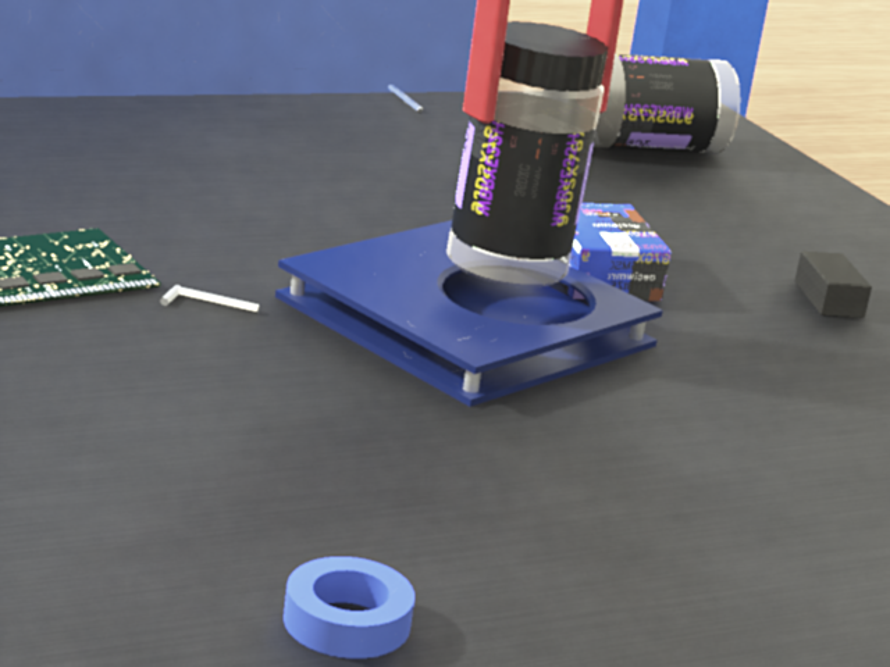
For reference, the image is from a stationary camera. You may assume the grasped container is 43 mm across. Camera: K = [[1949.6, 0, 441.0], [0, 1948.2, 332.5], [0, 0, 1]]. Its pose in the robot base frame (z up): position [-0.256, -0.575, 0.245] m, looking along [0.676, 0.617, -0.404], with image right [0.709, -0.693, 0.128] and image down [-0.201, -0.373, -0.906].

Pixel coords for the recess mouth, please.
[516, 291]
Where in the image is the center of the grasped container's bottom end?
[506, 265]
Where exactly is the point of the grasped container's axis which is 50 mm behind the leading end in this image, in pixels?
[531, 129]
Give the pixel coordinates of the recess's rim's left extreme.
[443, 280]
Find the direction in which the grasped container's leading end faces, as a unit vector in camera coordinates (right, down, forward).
[-0.16, 0.91, 0.39]
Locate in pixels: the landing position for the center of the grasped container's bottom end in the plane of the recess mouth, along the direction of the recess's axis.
[502, 293]
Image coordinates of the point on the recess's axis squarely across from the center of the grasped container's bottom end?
[521, 263]
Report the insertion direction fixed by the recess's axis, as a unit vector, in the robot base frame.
[0.00, 0.00, -1.00]
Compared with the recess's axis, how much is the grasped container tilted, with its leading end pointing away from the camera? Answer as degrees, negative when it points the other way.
-1
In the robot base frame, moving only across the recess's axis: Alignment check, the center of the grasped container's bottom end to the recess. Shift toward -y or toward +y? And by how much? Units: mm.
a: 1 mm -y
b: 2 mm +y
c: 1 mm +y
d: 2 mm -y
a
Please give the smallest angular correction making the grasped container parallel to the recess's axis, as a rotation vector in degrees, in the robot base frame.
[0, -2, 0]
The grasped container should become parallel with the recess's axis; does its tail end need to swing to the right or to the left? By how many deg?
Left, 1°
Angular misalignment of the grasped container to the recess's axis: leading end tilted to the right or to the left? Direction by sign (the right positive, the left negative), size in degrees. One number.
-1
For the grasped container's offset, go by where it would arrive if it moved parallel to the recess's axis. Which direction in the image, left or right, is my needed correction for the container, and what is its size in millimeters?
Right, 5 mm
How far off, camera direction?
4 mm too close to the camera.
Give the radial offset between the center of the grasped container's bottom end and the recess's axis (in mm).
6 mm
